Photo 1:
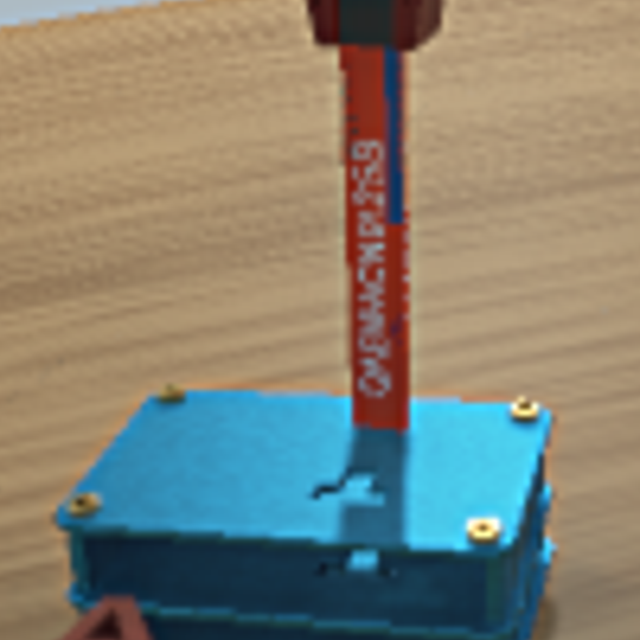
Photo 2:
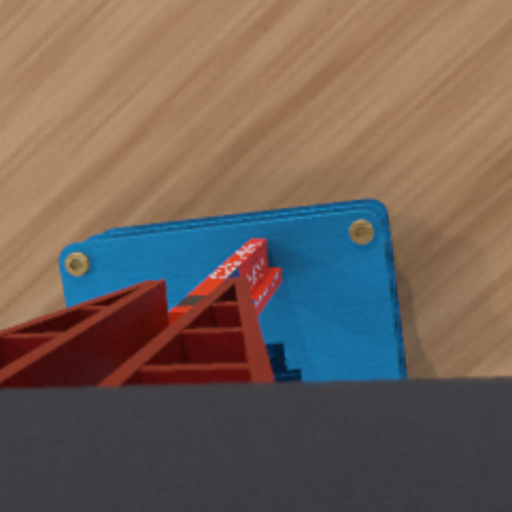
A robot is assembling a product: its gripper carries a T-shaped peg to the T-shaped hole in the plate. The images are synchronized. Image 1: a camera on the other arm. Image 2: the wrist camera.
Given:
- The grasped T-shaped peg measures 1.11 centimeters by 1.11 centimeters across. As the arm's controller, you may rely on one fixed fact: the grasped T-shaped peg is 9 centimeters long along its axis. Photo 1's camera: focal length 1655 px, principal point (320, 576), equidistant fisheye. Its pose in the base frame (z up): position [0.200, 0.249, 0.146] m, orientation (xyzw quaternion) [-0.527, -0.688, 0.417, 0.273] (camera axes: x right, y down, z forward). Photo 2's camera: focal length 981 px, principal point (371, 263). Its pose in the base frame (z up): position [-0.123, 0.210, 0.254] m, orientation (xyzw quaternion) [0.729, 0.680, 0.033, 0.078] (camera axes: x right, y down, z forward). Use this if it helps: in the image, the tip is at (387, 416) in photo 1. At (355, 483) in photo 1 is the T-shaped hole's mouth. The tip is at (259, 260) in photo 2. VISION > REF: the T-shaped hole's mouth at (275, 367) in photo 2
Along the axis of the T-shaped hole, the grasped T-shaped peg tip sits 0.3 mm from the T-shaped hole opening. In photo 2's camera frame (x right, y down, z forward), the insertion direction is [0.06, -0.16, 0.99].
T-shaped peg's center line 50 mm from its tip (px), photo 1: (382, 175)
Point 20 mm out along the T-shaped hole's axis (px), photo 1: (349, 384)
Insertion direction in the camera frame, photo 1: [0.06, 0.86, 0.50]
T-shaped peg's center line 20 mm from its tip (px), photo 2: (247, 273)
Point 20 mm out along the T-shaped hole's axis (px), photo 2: (262, 389)
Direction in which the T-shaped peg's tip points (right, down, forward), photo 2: [0.03, -0.16, 0.99]
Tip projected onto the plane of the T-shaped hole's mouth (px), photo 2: (259, 260)
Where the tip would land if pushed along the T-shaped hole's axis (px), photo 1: (387, 417)
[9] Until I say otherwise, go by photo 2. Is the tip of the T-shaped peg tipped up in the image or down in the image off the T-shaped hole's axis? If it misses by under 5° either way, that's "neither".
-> neither
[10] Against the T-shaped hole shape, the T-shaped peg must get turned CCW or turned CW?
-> CCW
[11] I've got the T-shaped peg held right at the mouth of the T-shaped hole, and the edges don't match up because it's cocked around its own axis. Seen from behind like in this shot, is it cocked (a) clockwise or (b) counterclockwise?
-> a
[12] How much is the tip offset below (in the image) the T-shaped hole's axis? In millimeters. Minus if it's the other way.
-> -28.5
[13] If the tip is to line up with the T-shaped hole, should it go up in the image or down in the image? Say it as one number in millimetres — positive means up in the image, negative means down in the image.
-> -28.5
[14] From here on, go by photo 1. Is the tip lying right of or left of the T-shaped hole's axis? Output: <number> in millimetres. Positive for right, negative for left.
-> 6.9
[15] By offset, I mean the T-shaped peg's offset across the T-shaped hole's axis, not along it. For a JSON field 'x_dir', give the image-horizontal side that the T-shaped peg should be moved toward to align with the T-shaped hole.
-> left
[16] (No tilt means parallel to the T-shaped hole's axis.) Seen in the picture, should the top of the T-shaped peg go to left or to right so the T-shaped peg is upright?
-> left
